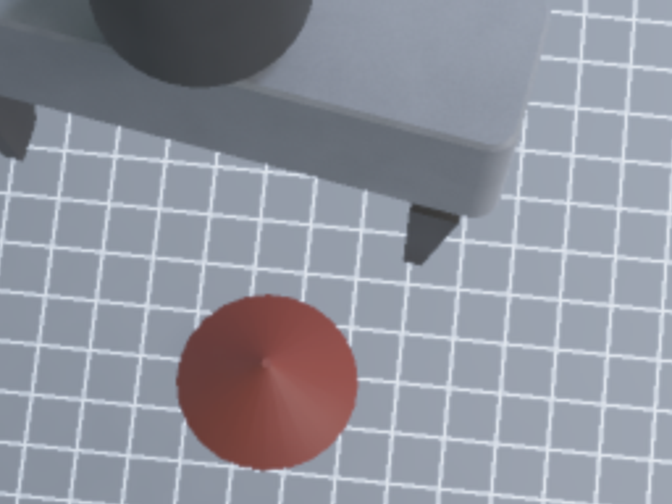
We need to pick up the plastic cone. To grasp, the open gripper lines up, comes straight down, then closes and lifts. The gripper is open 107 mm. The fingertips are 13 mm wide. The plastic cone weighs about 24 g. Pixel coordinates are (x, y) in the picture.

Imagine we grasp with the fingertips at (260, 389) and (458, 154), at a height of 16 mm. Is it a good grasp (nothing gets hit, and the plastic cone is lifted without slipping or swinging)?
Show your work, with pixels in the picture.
Way in: a finger hits the plastic cone at (252, 380).
Answer: No
